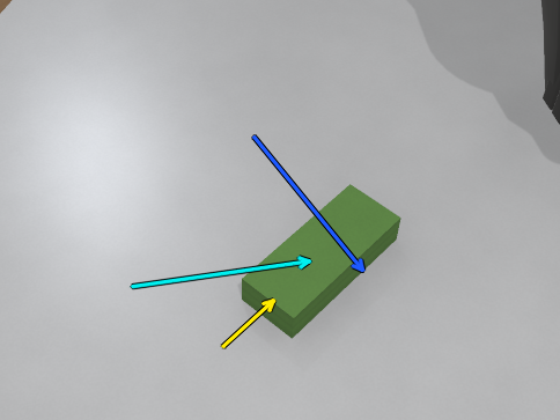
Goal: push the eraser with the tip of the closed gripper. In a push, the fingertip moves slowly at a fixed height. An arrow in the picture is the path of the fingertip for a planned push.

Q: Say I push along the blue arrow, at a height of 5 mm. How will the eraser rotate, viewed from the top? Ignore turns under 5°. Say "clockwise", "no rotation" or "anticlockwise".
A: clockwise
